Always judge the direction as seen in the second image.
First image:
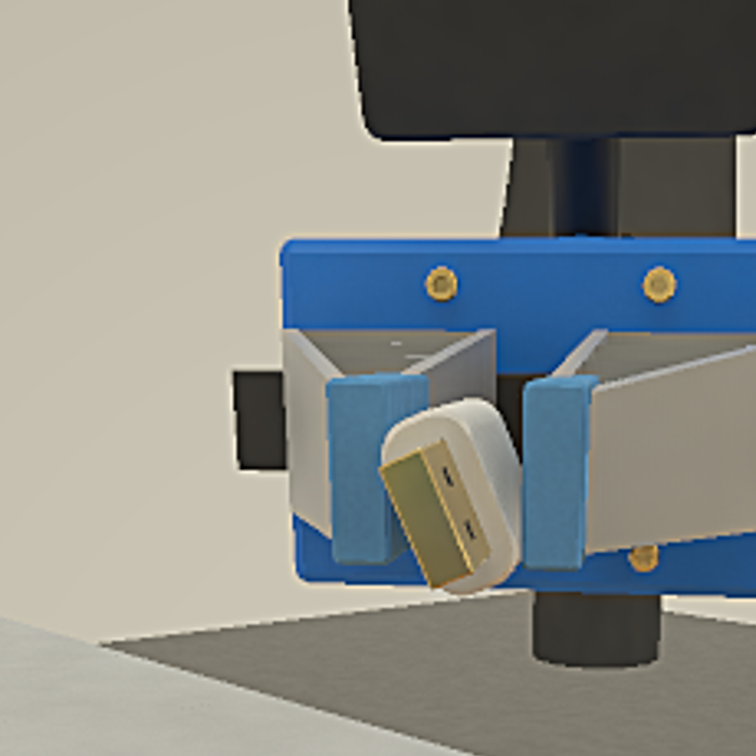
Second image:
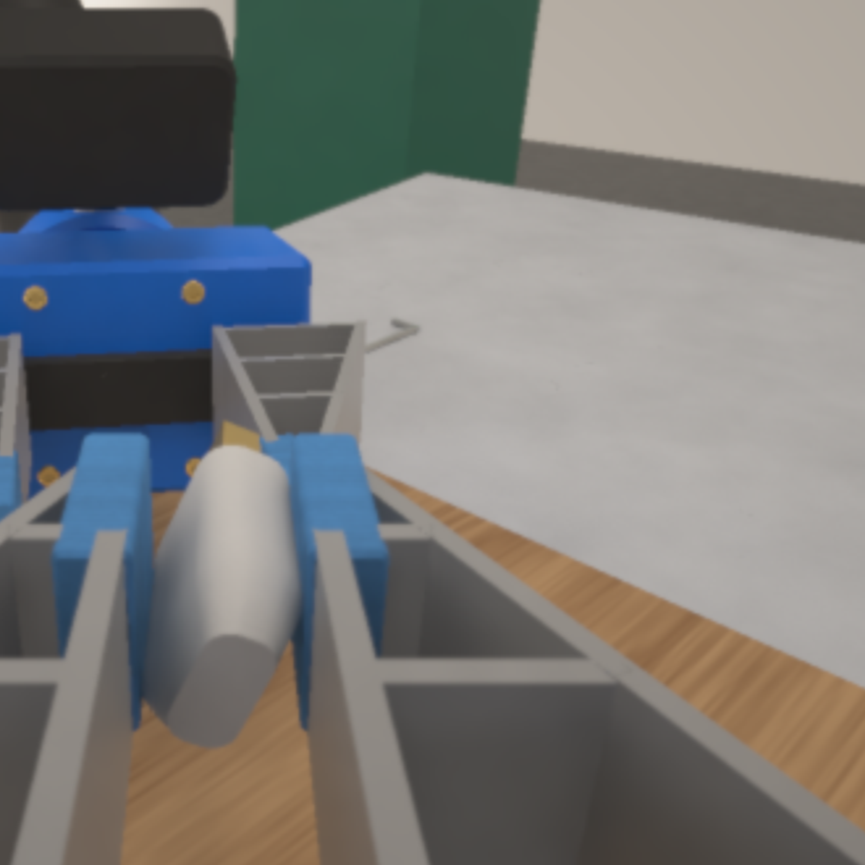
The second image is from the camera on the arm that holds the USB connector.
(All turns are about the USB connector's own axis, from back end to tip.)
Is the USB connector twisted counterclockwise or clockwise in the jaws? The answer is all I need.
clockwise

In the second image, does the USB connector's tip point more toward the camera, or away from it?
away
